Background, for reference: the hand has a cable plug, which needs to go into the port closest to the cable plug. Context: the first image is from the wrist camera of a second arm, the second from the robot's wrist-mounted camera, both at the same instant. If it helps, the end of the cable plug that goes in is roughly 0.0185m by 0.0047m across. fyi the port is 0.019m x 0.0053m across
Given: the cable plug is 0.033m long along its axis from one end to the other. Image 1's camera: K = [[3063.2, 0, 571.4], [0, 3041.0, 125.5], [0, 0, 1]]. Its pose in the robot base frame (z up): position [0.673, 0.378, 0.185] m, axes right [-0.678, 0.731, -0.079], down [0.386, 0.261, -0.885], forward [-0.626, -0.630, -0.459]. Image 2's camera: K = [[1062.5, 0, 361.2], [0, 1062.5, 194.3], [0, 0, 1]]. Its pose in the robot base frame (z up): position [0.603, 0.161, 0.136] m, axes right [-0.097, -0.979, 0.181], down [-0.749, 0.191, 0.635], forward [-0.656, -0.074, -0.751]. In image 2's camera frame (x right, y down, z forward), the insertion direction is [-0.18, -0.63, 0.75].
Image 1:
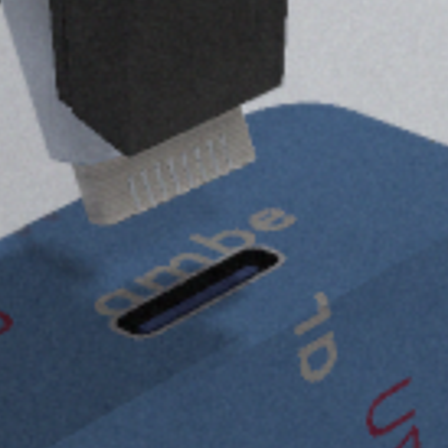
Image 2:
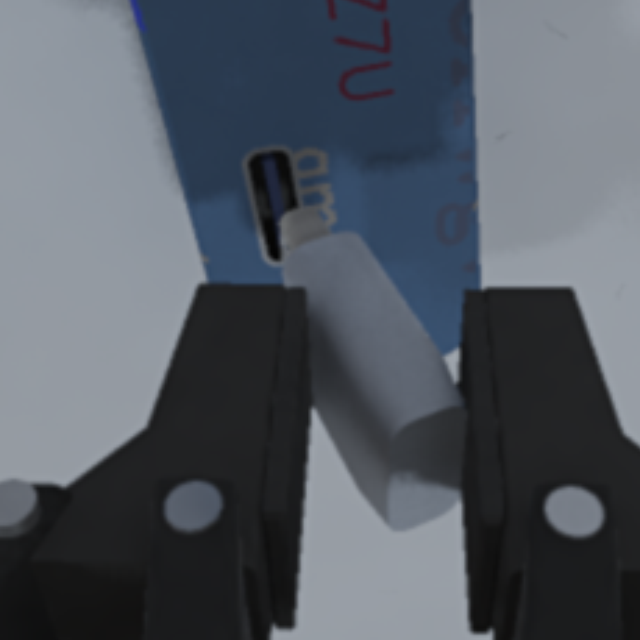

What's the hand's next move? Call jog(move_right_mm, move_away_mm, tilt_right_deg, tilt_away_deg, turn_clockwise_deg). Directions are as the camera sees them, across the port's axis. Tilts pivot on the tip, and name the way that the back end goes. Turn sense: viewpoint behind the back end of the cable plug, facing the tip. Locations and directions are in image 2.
jog(-1.4, -0.1, -15, -1, -5)

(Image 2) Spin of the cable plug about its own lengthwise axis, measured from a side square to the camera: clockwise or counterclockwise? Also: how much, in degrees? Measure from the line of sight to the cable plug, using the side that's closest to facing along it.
20° clockwise
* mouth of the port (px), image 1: (198, 290)
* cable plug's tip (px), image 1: (174, 190)
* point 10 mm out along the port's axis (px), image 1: (184, 204)
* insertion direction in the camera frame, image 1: [0.08, 0.88, 0.46]
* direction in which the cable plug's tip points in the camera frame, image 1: [0.24, 0.93, 0.27]
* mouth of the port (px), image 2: (278, 208)
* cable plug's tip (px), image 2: (301, 264)
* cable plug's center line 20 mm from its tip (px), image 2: (371, 381)
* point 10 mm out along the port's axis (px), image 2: (288, 261)
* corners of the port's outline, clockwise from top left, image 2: (245, 155), (287, 147), (307, 256), (269, 264)
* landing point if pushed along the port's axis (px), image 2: (289, 206)
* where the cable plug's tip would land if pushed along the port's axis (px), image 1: (189, 286)

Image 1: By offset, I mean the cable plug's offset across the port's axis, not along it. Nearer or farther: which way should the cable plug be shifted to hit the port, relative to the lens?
Nearer

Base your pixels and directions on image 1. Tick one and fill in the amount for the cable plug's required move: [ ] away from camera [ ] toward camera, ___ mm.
Toward camera, 1.2 mm

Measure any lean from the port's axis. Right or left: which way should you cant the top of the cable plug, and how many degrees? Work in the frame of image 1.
Right, 7 degrees

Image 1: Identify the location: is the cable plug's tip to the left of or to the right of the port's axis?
left

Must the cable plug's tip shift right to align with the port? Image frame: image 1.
yes
